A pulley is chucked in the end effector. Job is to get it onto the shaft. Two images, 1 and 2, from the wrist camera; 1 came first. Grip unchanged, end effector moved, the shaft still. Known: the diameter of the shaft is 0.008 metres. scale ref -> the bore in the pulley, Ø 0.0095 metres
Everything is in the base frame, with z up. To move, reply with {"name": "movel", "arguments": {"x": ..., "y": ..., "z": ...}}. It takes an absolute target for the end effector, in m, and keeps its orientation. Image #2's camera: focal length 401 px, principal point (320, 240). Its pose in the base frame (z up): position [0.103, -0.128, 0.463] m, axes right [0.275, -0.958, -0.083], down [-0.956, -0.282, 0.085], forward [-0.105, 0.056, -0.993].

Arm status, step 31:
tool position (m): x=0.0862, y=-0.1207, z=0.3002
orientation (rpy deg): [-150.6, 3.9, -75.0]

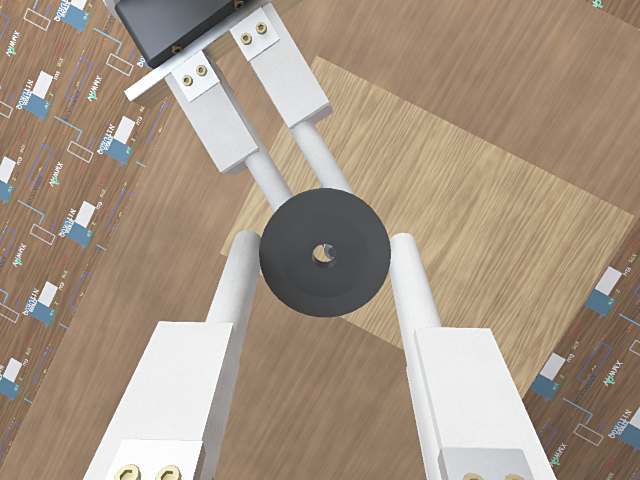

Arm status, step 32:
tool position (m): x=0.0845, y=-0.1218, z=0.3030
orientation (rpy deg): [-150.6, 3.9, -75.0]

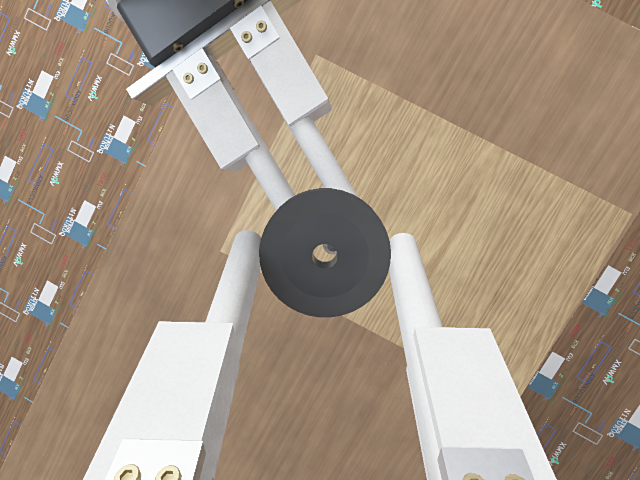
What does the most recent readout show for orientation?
[-150.6, 3.9, -75.0]
